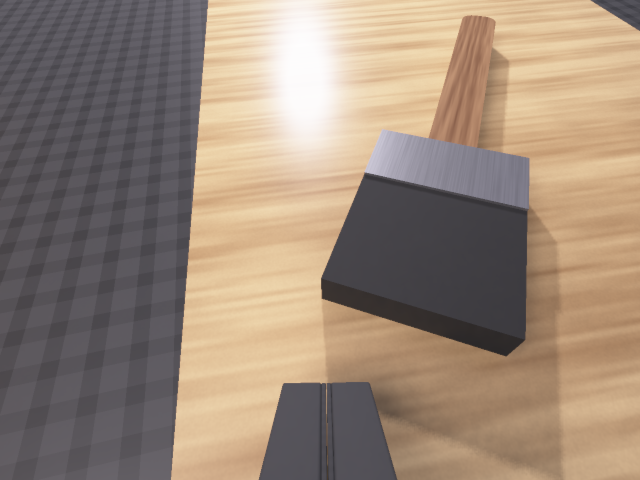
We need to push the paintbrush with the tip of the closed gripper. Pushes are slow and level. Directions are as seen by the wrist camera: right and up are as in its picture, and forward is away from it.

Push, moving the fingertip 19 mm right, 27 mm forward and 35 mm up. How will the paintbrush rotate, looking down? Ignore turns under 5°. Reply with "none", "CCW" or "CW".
none
